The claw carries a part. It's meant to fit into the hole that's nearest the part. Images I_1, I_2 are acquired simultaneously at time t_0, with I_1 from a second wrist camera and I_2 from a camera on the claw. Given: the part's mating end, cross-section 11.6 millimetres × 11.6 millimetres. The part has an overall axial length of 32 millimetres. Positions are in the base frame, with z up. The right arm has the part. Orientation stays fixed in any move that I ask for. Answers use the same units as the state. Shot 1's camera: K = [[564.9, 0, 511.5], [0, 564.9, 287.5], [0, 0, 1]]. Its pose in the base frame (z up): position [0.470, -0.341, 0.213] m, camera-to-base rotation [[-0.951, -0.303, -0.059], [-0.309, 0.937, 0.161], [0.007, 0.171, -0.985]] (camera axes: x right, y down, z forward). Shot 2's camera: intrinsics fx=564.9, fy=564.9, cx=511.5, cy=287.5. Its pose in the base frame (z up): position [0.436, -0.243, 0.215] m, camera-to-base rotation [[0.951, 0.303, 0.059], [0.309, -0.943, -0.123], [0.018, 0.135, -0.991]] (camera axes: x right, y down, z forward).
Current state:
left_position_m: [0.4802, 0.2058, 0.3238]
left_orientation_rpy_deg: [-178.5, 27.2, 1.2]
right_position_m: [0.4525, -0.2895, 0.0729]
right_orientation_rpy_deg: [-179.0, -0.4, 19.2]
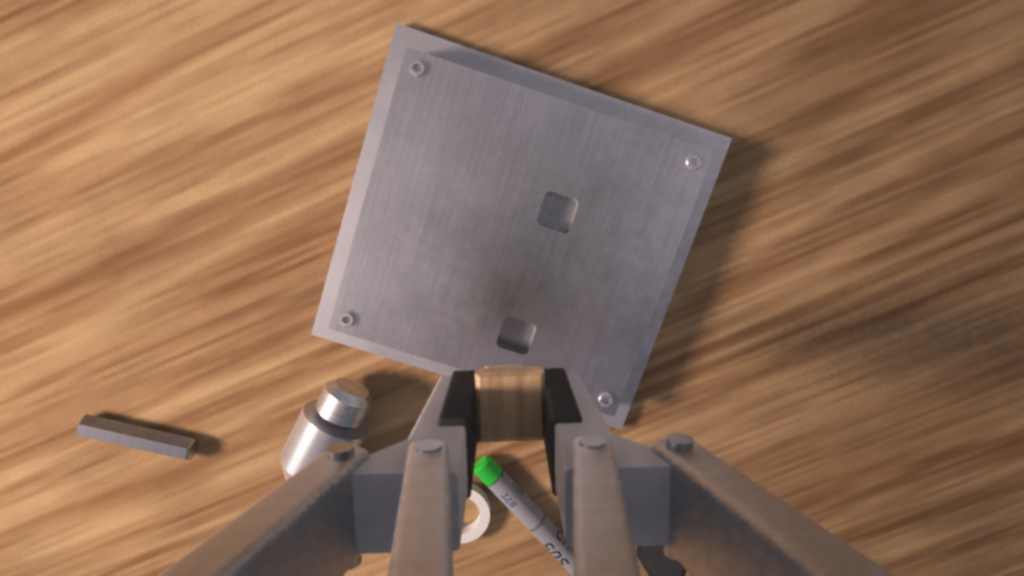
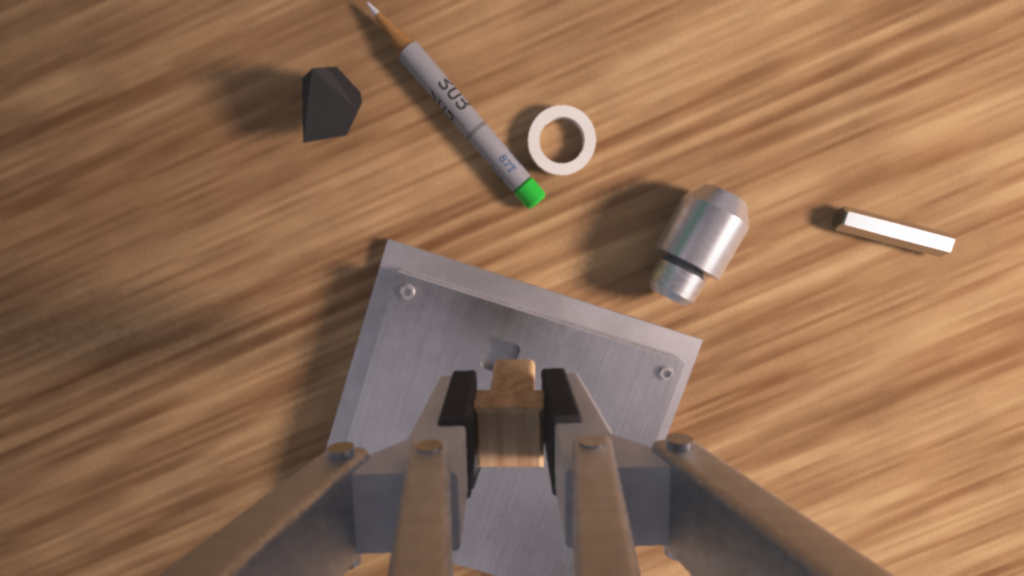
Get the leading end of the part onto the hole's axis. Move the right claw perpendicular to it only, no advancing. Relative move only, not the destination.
[-0.0027, -0.0054, 0.0000]
